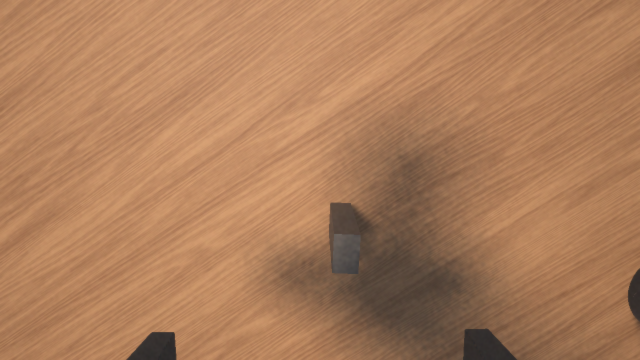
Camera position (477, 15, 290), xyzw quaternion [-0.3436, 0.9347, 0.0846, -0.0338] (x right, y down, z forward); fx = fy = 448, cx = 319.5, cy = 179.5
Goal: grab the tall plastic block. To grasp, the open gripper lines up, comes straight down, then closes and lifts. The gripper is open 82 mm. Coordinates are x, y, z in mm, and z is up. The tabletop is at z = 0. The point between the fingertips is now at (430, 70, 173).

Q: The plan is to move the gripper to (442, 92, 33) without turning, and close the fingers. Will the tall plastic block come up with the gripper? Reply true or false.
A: false

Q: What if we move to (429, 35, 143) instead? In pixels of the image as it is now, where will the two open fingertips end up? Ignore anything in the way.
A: (267, 237) and (507, 235)

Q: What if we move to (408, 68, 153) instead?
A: (250, 356) and (495, 353)

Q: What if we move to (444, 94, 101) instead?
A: (168, 284) and (351, 282)

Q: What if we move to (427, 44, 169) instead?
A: (243, 290) and (528, 287)
